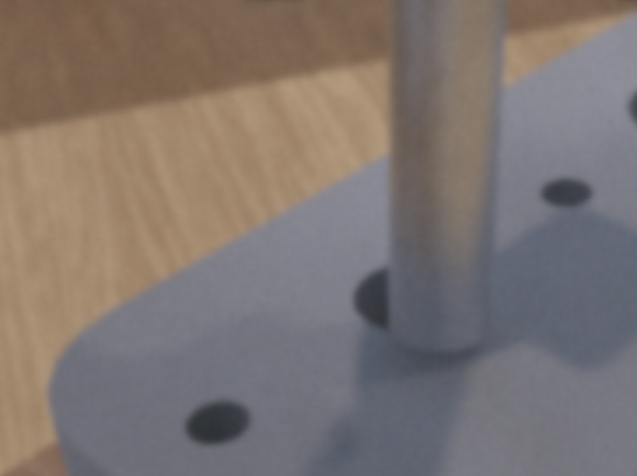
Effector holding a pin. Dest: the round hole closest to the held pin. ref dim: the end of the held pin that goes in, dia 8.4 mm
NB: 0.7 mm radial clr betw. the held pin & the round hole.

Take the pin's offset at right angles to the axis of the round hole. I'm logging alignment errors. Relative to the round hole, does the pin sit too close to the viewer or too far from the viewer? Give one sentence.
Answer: It sits too close to the viewer.

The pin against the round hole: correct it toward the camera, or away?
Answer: away

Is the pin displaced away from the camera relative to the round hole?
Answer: No

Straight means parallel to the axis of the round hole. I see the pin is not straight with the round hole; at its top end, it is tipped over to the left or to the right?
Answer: It is tipped to the right.

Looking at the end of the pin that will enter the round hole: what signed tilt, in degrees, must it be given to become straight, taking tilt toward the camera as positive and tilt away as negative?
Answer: -4.3°

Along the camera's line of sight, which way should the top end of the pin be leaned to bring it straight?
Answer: Toward the camera

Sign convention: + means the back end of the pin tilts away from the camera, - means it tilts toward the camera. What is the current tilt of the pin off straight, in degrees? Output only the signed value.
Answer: +4.3

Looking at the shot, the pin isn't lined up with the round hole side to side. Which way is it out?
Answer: Right
